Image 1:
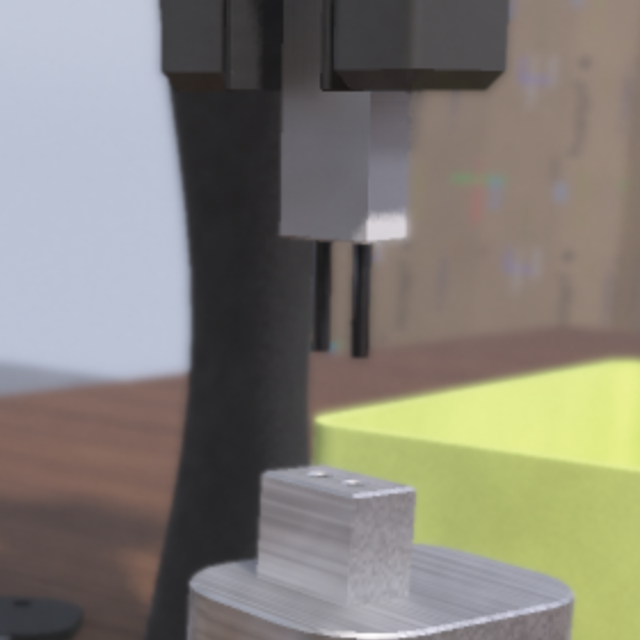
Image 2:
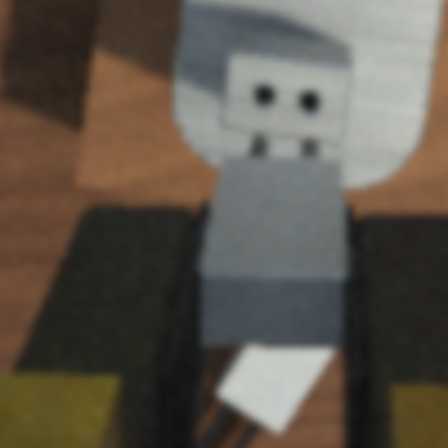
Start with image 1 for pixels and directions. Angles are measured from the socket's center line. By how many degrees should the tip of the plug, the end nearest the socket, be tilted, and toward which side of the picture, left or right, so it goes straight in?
2° to the left
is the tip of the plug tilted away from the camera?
yes
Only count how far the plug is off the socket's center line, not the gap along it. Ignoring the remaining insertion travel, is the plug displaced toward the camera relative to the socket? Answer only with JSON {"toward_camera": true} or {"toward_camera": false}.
{"toward_camera": true}
